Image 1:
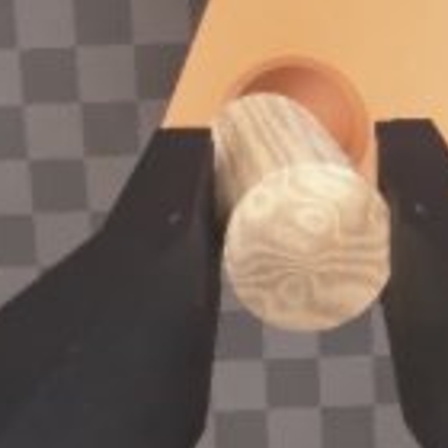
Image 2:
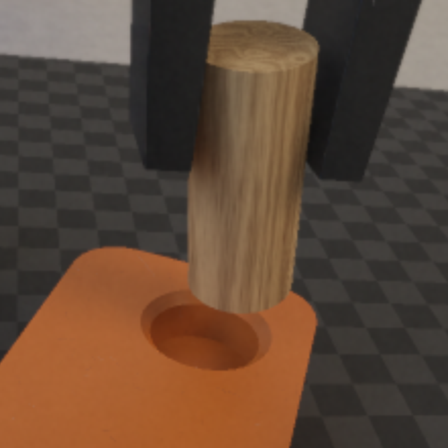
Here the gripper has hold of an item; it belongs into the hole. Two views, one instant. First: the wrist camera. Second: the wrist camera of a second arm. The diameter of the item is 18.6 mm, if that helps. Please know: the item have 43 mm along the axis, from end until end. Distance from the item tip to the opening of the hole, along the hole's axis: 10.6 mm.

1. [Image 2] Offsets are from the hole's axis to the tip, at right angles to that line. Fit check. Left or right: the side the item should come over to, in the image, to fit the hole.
Left
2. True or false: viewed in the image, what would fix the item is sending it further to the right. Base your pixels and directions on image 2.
False
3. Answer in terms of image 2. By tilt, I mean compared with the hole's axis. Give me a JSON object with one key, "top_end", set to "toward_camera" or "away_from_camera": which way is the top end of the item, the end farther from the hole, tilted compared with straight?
{"top_end": "toward_camera"}
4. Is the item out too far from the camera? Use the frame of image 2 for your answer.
Yes
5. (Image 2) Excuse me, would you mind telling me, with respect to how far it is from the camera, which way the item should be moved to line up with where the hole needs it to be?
Nearer the camera
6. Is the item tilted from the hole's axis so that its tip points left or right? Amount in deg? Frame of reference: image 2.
right, 7 degrees
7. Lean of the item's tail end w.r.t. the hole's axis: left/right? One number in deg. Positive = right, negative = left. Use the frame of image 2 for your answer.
-7
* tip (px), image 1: (262, 154)
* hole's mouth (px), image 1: (292, 131)
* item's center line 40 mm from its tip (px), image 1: (306, 238)
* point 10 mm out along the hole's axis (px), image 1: (292, 150)
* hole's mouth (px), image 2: (206, 327)
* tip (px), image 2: (239, 279)
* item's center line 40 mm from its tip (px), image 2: (253, 66)
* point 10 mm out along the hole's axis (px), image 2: (215, 282)
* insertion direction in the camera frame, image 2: [-0.14, 0.80, 0.59]
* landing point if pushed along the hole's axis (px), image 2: (229, 326)
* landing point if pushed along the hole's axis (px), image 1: (264, 134)
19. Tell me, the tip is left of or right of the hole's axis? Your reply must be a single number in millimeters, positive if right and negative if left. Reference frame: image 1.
-4.5
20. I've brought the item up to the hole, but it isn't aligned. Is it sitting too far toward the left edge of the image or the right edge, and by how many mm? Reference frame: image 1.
The left edge, 4.5 mm
